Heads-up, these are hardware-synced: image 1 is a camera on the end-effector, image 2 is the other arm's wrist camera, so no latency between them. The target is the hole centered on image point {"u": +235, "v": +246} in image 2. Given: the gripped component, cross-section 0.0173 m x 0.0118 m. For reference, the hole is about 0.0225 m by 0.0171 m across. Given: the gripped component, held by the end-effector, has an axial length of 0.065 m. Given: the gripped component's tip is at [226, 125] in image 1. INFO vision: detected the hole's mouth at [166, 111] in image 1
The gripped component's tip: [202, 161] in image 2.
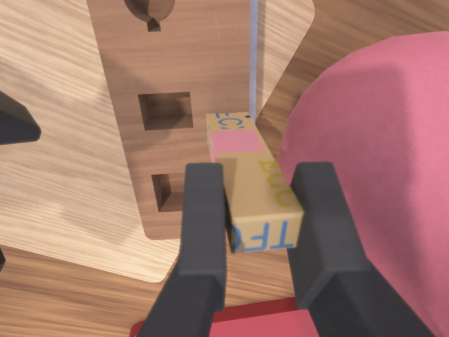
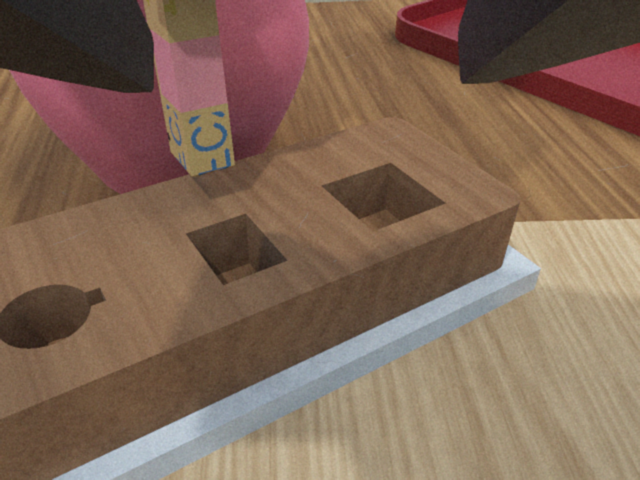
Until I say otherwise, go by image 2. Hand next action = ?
Tilt the gripped component's rear end 5° nearer to the camera, pivoting on its leading end. Turn it 3° anticlockwise, as seen from its rear end. Move the gripped component 6.0 mm to the right and 25.7 mm nearer to the camera. Then guide it straight in.
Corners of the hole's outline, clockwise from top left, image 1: [137, 94], [189, 91], [193, 127], [144, 130]
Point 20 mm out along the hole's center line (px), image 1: [160, 131]
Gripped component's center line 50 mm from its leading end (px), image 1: [253, 198]
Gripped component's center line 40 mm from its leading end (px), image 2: [178, 4]
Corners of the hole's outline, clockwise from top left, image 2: [185, 233], [245, 213], [287, 260], [223, 285]
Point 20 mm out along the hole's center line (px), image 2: [229, 178]
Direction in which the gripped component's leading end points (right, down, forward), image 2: [0.03, 0.83, 0.56]
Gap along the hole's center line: 9.9 mm
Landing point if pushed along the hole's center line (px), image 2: [206, 191]
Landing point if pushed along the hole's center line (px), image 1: [225, 116]
